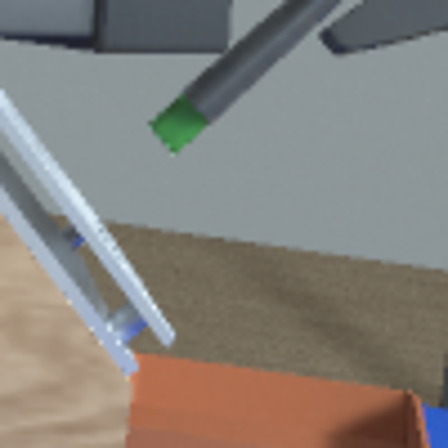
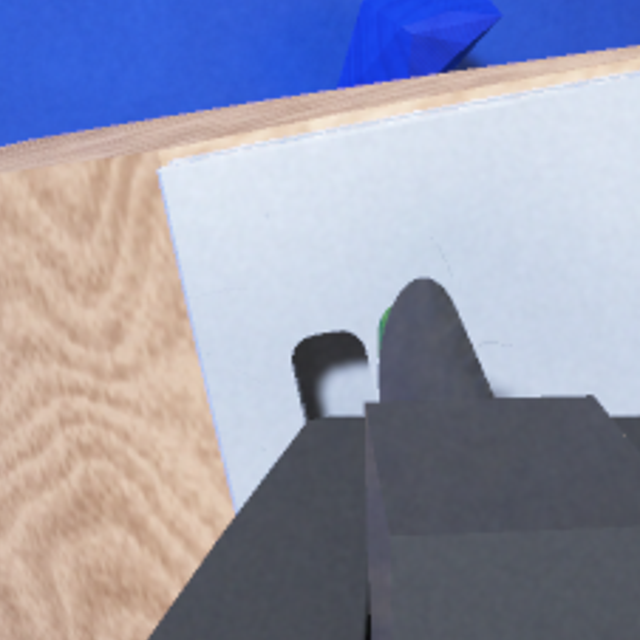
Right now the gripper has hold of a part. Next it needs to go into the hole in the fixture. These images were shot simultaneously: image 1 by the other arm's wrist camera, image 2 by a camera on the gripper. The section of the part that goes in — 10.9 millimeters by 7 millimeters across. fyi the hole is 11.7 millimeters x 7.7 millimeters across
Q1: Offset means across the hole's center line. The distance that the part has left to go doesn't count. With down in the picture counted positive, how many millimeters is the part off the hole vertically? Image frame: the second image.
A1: -6.8 mm
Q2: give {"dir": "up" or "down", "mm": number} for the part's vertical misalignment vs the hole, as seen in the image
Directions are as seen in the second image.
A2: {"dir": "up", "mm": 6.8}
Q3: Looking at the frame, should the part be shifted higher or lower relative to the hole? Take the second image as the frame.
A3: Lower
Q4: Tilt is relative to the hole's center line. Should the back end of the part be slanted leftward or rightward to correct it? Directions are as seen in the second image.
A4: It should be slanted leftward.
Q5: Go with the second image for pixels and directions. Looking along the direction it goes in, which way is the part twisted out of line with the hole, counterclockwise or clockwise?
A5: It's twisted 10.7° clockwise out of line.
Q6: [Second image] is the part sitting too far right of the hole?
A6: yes
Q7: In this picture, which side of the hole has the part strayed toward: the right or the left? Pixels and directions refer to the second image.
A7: It has strayed toward the right.
